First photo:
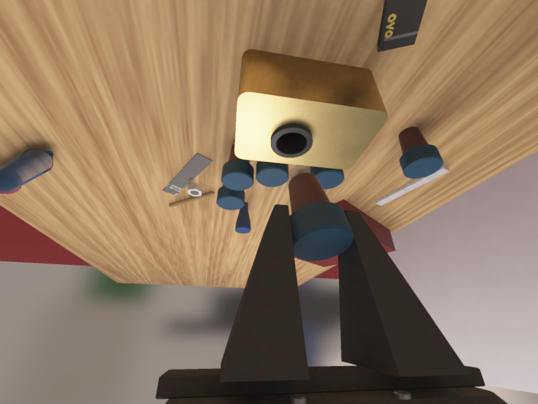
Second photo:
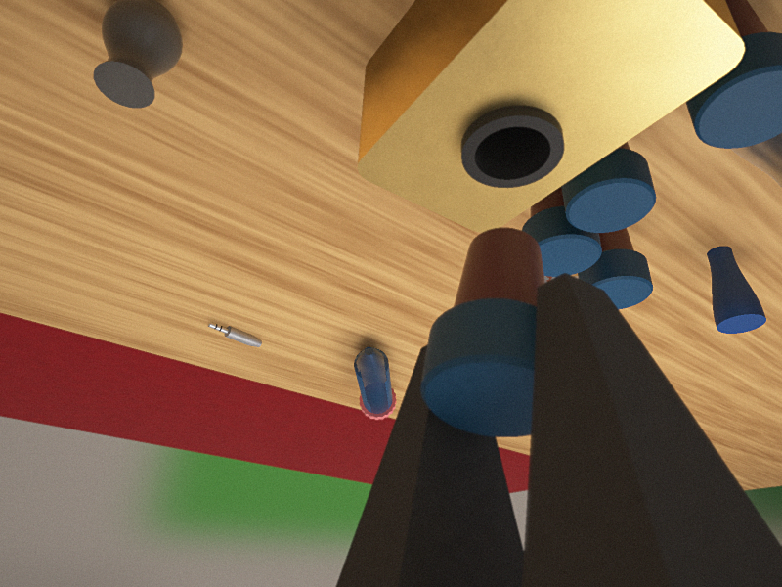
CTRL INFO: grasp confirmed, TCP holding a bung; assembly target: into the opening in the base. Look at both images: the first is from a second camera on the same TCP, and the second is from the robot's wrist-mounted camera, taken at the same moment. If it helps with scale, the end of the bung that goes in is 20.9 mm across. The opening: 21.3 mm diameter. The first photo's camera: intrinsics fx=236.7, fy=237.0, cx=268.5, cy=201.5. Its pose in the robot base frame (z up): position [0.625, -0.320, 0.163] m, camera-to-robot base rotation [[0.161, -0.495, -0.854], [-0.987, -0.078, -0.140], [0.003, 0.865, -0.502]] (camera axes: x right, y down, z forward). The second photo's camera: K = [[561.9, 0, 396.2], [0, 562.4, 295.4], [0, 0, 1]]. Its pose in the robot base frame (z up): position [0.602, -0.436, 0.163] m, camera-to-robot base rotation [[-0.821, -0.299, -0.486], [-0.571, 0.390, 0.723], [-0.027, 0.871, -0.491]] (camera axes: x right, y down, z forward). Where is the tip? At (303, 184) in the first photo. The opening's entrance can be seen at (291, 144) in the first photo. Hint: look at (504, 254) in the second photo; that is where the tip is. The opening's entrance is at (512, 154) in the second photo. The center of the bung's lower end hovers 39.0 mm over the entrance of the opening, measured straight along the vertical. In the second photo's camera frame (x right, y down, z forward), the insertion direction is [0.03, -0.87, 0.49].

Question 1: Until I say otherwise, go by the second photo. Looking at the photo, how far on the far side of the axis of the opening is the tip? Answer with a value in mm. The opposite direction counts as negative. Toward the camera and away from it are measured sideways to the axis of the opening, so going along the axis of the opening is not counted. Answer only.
-8.5
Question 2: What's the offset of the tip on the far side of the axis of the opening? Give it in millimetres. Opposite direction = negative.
-8.5
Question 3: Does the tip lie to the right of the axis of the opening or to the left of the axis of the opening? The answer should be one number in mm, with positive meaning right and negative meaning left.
-4.4
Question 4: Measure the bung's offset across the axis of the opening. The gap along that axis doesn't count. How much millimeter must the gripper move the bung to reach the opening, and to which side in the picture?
4.4 mm to the right
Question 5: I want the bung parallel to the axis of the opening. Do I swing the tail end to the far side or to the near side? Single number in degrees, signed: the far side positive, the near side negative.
+13
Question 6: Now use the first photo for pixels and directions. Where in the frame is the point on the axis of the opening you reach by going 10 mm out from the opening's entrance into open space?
(292, 155)
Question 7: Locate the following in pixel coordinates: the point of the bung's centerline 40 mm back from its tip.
(321, 244)
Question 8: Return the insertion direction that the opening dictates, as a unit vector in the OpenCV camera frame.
[0.00, -0.87, 0.50]
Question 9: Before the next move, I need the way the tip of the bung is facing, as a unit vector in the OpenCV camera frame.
[-0.12, -0.74, 0.67]
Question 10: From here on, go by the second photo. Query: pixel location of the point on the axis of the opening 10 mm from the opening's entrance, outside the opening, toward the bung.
(514, 181)
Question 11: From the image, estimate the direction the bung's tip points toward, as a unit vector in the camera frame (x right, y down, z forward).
[0.17, -0.75, 0.64]
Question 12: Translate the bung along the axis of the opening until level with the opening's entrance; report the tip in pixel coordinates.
(494, 135)
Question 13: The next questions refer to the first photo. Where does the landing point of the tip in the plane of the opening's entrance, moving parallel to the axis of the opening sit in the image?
(298, 134)
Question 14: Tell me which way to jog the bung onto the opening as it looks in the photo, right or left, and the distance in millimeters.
Left, 5.2 millimeters
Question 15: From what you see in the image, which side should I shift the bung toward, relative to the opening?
The left
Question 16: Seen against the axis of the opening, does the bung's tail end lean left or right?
right
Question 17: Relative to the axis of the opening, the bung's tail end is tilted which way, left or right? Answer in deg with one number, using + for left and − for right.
-8
